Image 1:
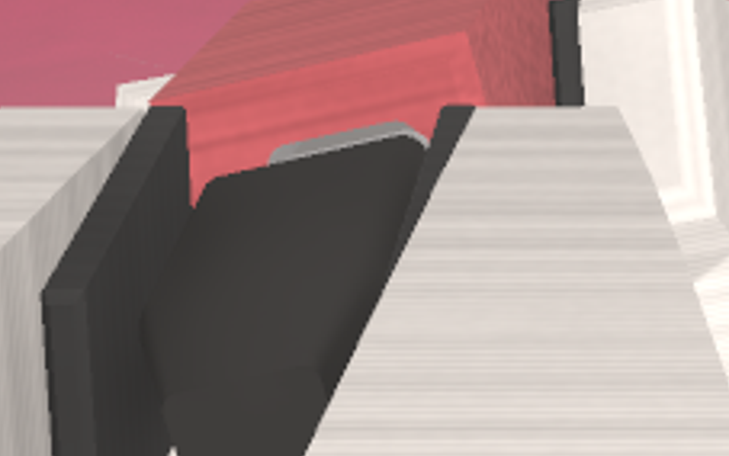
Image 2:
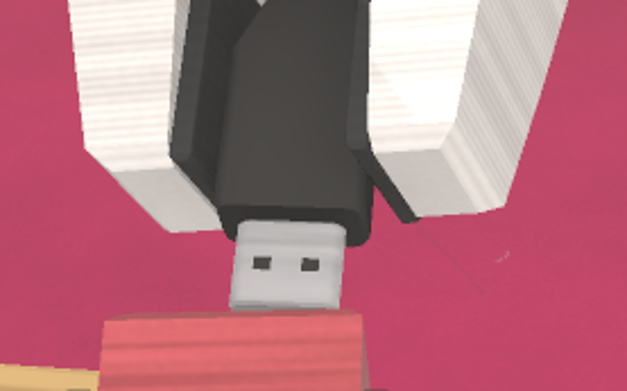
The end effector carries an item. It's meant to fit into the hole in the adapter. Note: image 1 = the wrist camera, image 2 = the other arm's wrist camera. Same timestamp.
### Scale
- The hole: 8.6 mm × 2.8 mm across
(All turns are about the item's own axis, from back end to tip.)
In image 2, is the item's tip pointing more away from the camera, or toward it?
Toward

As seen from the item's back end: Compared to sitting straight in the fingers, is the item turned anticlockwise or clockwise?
Anticlockwise
